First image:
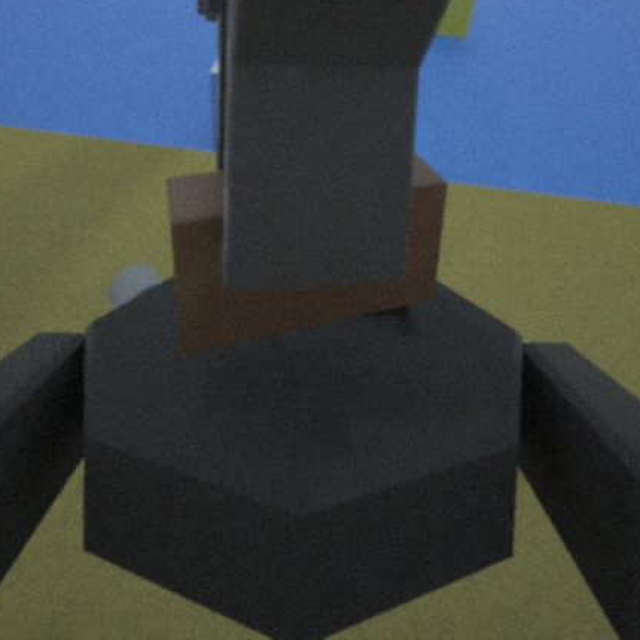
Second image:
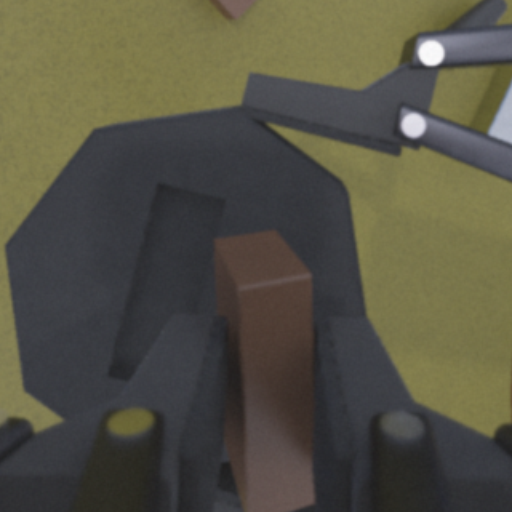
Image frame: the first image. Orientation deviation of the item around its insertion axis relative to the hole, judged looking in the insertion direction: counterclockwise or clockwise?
counterclockwise
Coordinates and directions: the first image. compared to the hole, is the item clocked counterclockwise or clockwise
counterclockwise
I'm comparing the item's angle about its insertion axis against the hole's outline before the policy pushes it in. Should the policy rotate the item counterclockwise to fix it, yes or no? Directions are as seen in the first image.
No.
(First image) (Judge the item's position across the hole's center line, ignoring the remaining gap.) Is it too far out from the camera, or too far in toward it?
Too far in toward the camera, 17.8 mm.
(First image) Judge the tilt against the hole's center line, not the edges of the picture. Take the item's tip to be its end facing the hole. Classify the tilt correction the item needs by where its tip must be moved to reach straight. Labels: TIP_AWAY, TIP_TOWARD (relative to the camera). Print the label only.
TIP_TOWARD
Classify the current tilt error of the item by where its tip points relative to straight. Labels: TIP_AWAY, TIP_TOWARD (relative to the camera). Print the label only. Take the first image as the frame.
TIP_AWAY
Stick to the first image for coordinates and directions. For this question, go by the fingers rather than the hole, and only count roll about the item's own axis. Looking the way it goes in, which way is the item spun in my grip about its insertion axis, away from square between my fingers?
Counterclockwise
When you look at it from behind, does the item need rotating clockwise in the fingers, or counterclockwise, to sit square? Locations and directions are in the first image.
clockwise
